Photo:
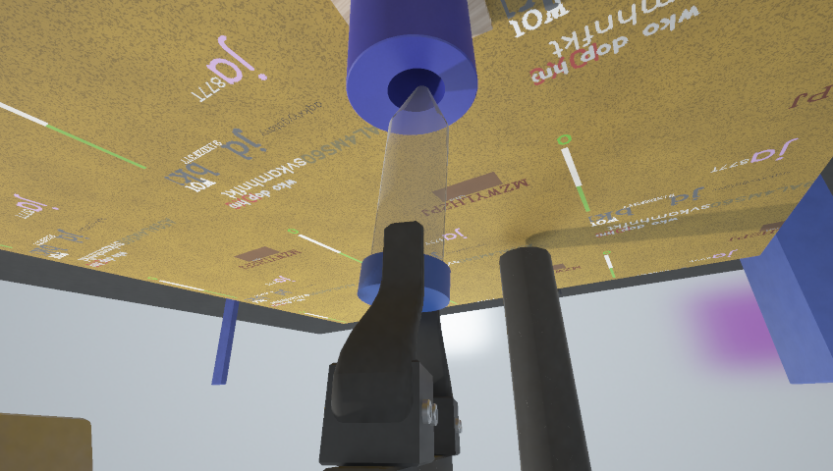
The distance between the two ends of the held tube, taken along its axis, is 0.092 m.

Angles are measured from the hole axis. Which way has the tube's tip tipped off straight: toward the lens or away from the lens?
Away from the lens, by 4°.

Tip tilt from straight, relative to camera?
4° away from the camera.

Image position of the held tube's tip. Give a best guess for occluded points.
(422, 91)

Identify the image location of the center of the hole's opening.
(416, 91)

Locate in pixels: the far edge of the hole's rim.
(417, 111)

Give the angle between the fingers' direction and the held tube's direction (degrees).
4

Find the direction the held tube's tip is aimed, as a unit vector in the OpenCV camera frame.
[0.07, -0.89, 0.46]

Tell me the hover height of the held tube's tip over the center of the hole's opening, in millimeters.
1.1

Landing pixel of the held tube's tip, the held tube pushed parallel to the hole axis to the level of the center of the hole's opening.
(422, 89)
